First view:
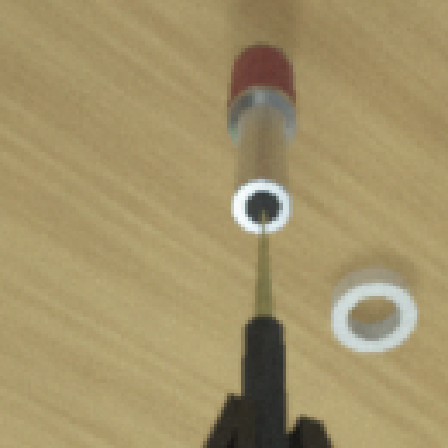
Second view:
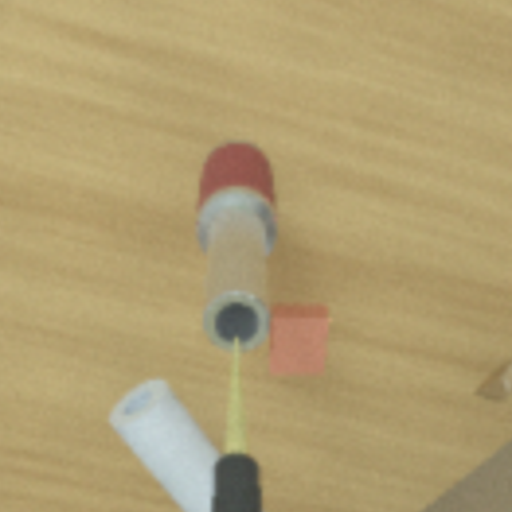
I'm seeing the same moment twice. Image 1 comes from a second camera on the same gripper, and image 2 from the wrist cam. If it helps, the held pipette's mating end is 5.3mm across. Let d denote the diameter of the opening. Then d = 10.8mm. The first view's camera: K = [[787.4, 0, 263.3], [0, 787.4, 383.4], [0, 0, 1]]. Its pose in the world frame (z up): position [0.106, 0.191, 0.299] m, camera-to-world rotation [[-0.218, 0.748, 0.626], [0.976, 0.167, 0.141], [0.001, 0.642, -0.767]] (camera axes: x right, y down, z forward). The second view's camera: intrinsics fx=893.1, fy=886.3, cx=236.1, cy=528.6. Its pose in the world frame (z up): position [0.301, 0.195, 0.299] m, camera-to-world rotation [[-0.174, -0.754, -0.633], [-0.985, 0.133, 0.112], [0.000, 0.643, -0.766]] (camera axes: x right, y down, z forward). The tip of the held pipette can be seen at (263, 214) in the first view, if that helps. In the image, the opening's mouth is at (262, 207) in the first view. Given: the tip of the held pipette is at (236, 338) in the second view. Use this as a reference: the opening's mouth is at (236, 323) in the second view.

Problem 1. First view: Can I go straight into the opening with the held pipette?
Yes. It's lined up and straight, so push it straight in.
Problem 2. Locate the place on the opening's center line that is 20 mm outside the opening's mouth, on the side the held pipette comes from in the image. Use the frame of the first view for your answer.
(262, 245)
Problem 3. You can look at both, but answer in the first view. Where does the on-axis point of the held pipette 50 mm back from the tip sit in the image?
(263, 324)
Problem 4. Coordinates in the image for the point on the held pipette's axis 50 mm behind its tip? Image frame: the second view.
(236, 462)
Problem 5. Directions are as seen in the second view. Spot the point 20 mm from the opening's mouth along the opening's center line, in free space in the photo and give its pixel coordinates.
(236, 365)
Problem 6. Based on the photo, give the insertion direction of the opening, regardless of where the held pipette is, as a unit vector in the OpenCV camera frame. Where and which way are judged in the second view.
[0.00, -0.64, 0.77]
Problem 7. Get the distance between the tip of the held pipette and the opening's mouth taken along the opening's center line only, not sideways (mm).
5.4 mm
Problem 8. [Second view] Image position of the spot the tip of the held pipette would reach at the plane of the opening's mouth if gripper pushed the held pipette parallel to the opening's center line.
(236, 327)
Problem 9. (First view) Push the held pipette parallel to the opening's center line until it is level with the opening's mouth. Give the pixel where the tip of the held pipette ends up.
(263, 204)
